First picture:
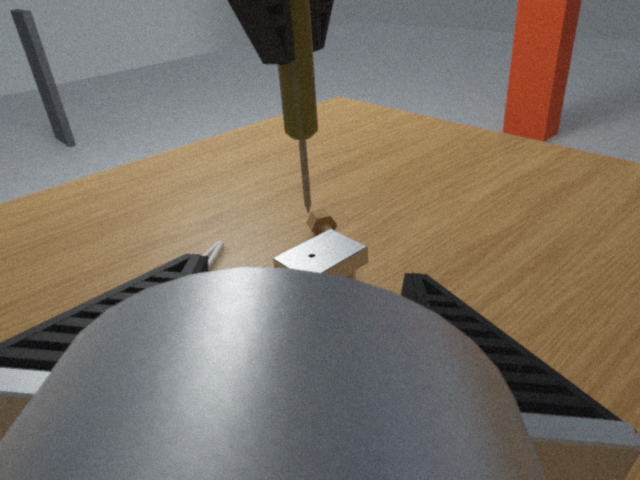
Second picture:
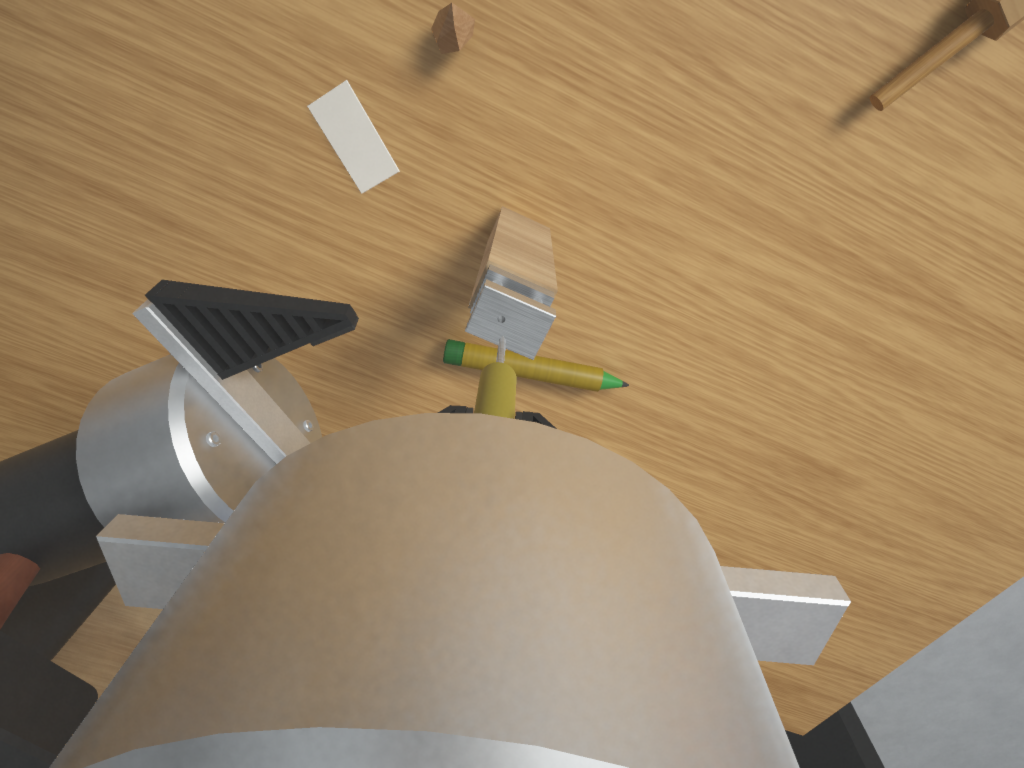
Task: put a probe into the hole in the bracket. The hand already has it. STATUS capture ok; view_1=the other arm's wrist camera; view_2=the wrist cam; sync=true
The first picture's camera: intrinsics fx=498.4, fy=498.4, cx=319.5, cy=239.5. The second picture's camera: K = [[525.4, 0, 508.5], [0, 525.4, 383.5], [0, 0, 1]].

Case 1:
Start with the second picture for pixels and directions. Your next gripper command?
Move the probe 1 mm left and 1 mm farther from the camera. Then guide it straight in.
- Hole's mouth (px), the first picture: (311, 255)
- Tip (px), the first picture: (308, 213)
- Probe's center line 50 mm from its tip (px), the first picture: (295, 64)
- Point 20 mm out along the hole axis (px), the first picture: (307, 206)
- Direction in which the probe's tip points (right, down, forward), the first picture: [0.06, 0.86, 0.51]
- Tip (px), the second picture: (502, 336)
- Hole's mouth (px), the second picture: (501, 319)
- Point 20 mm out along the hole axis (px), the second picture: (498, 341)
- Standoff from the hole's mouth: 16 mm
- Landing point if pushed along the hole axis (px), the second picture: (505, 318)
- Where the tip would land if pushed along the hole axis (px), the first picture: (312, 253)
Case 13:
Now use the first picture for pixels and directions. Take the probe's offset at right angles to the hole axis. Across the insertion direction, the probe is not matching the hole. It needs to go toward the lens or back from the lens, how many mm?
Toward the lens, 1 mm.
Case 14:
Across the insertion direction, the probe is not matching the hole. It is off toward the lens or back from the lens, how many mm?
Back from the lens, 1 mm.
